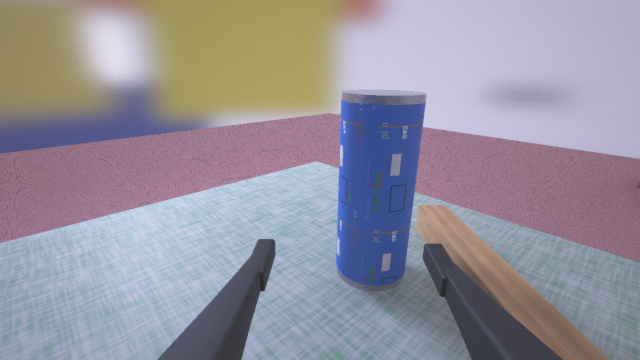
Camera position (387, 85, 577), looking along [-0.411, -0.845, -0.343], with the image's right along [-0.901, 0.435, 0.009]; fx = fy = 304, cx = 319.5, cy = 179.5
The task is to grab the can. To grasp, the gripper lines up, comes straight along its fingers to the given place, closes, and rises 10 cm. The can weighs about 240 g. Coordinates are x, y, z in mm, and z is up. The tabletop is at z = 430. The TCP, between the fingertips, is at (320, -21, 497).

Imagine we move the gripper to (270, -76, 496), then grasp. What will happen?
It's held firmly, and lifts cleanly.

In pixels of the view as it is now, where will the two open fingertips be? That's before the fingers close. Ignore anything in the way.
(318, 192) and (419, 194)

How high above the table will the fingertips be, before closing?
66 mm

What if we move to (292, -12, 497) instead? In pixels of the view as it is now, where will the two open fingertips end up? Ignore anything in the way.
(336, 242) and (480, 246)

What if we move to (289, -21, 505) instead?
(332, 220) and (471, 223)

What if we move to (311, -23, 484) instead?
(291, 263) and (429, 267)

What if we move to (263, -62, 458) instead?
(336, 246) and (435, 248)

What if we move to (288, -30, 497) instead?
(326, 224) and (455, 228)

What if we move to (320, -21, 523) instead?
(273, 197) and (430, 200)

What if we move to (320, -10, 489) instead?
(283, 274) and (437, 278)

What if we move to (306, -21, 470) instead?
(302, 285) and (436, 289)
